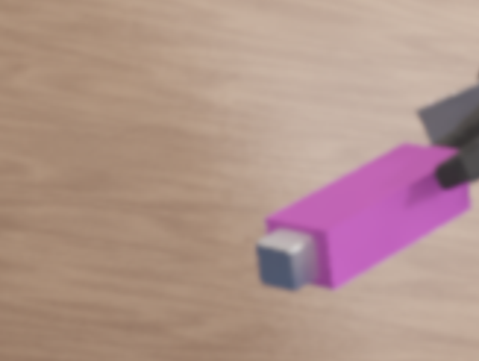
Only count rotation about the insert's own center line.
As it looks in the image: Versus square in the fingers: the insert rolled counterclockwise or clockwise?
Clockwise
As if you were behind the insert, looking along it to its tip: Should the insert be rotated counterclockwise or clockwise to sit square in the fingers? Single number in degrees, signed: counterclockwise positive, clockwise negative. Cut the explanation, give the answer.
-25.9
